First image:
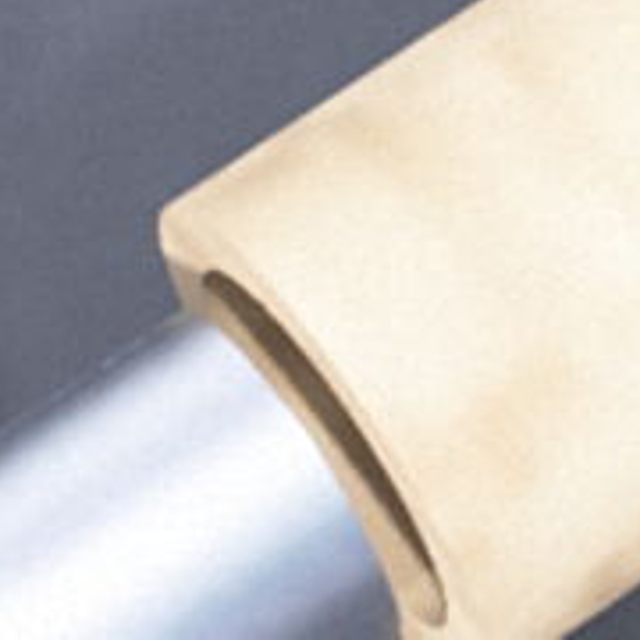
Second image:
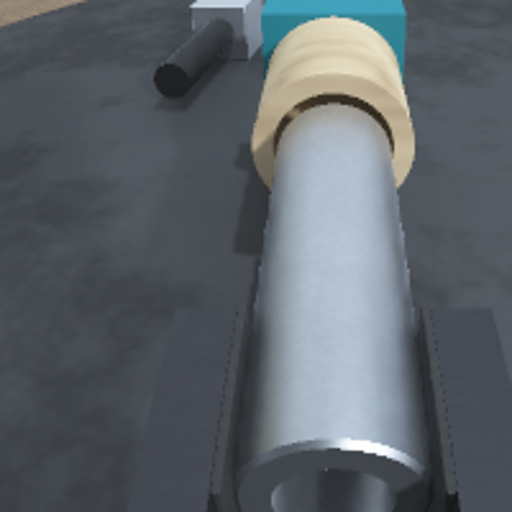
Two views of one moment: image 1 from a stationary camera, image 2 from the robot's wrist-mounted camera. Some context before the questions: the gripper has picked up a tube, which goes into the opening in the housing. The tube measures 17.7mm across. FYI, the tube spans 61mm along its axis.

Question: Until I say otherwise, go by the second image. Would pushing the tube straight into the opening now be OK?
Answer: Yes. It's lined up and straight, so slide it straight in.
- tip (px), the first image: x=288, y=476
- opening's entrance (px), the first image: x=324, y=448
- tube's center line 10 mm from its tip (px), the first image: x=103, y=601
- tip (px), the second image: x=334, y=155
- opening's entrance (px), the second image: x=333, y=148
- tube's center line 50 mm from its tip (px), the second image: x=333, y=407
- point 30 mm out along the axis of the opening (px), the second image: x=333, y=266
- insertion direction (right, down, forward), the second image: [0.00, -0.64, 0.77]
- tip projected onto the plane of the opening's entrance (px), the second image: x=334, y=149
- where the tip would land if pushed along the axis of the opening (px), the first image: x=325, y=451

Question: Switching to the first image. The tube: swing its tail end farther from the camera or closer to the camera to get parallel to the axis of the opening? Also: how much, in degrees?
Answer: closer, 0.1°
